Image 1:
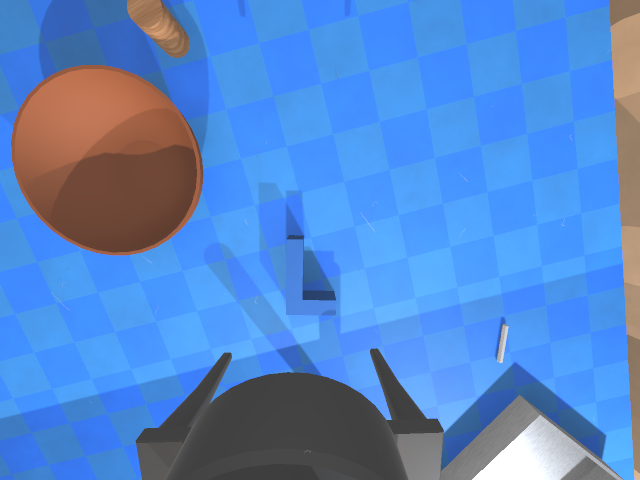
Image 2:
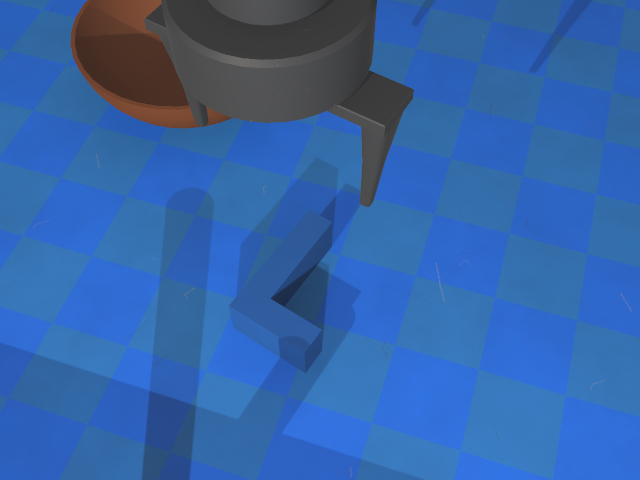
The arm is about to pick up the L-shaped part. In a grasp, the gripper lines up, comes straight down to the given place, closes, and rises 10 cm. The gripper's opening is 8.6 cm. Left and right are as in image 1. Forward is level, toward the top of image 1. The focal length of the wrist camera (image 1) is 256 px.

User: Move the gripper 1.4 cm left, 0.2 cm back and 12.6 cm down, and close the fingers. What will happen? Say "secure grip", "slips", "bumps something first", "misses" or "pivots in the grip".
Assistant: secure grip

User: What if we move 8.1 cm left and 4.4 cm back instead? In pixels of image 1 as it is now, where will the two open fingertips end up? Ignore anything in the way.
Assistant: (109, 420) and (243, 416)

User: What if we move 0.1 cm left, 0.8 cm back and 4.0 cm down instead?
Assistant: (247, 334) and (357, 331)

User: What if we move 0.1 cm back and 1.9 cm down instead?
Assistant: (240, 339) and (364, 336)

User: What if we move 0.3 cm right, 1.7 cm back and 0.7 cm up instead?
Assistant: (234, 388) and (376, 384)

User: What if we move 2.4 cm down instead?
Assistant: (242, 334) and (362, 331)

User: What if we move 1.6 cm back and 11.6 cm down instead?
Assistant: (266, 303) and (346, 301)

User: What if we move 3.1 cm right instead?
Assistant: (281, 355) and (419, 351)

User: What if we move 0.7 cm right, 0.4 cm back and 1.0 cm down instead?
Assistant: (247, 352) and (376, 348)
